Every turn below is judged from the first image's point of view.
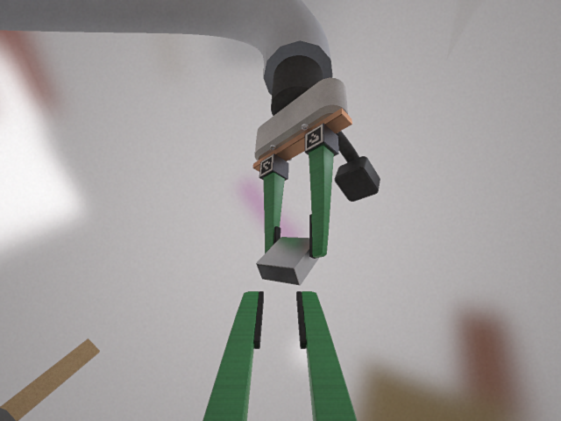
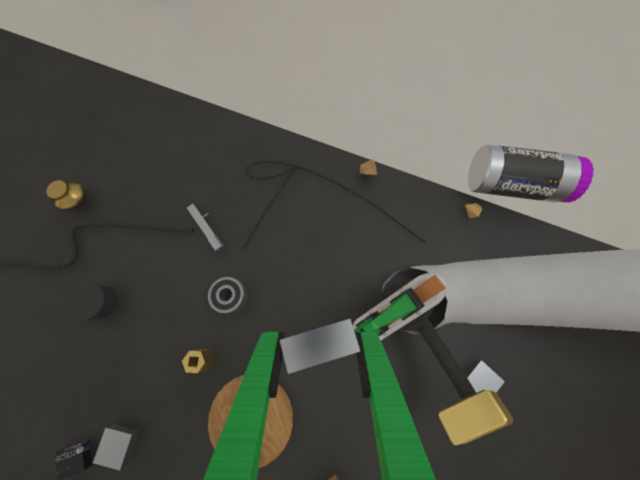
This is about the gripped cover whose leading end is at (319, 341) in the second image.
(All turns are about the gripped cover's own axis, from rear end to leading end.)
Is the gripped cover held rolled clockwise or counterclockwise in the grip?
clockwise
